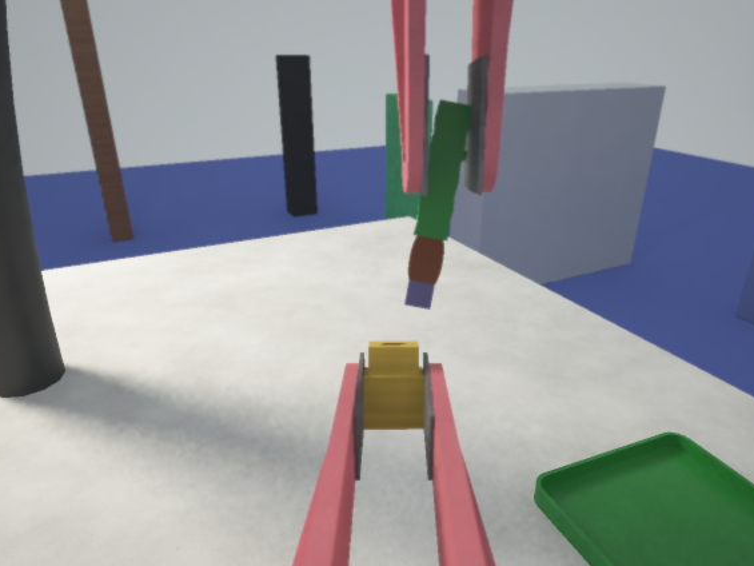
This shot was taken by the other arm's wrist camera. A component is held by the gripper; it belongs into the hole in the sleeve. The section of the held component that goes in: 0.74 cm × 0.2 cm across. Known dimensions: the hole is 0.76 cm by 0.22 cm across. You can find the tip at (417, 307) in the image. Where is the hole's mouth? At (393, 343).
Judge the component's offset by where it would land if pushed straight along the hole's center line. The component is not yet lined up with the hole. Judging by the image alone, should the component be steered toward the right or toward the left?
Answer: Toward the left
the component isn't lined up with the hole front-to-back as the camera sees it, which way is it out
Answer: forward, toward the camera
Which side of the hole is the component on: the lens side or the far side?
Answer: the lens side
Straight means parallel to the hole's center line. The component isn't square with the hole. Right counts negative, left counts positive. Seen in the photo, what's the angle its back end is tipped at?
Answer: -11°
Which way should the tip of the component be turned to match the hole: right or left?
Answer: Right
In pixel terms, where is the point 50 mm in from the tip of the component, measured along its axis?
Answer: (450, 128)
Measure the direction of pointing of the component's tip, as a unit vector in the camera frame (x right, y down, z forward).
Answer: [-0.18, 0.98, 0.09]
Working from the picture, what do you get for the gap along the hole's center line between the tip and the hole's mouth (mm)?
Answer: 11.4 mm
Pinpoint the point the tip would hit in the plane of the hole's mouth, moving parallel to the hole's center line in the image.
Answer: (417, 346)
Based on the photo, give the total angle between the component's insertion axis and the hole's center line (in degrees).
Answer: 11 deg
